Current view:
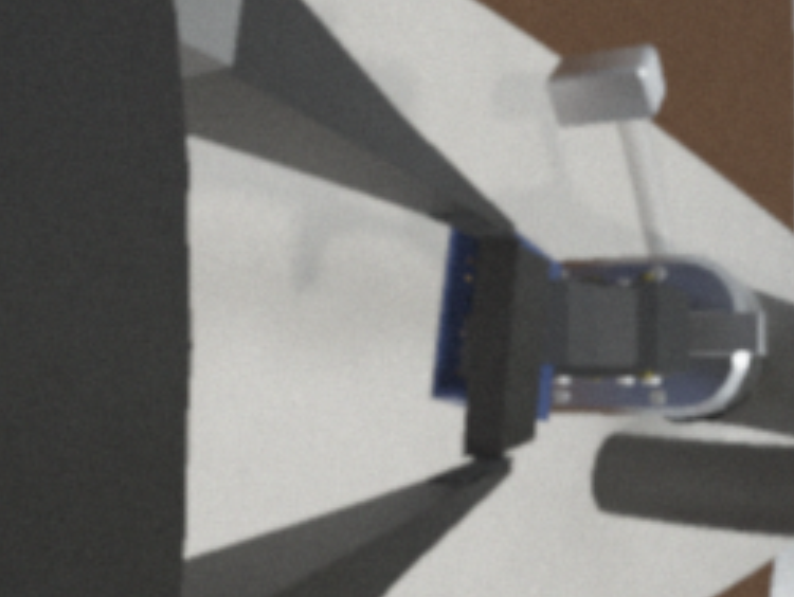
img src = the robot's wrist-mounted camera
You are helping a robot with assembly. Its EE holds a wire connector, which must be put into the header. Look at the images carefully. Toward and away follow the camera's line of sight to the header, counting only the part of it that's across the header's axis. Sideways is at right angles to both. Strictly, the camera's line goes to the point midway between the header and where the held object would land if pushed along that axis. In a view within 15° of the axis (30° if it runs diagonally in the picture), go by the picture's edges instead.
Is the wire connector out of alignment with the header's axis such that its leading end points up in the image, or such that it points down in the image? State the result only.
up
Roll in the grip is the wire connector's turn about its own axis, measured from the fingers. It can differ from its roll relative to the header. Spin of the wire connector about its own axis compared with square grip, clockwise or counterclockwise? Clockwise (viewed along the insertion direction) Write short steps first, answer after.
Across its leading end, its midline runs from (519, 439) to (535, 257)
Square in the fingers, that would run from (526, 440) to (528, 257)
So it's rolled about 5° clockwise
So: clockwise
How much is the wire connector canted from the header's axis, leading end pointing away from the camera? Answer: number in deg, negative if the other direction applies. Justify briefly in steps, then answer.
Leading end at (527, 348)
20 mm back along its center line: (494, 348)
If it were straight, that would be at (477, 324)
The difference has a component of 23.6 px toward the camera
At about 4.84 px/mm, that's 23.6 / 4.84 = 4.9 mm
Its back end leans asin(4.9 / 20) = 14° that way, so its leading end points away from the camera
So: +14
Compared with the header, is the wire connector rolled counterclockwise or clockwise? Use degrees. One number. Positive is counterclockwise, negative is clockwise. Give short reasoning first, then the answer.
Across its leading end, its midline runs from (519, 439) to (535, 257)
Matched to the header, that would run from (526, 440) to (528, 257)
So it's rolled about 5° clockwise
So: -5
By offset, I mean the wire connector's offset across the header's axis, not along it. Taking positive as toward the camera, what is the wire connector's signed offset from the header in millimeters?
+22.1 mm
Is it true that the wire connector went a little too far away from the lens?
No
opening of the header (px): (461, 304)
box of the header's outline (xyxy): [437, 222, 485, 389]
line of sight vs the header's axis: 35°
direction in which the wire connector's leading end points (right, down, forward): [0.22, -0.02, 0.97]
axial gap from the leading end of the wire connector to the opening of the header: 4.2 mm
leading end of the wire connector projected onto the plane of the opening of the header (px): (536, 353)
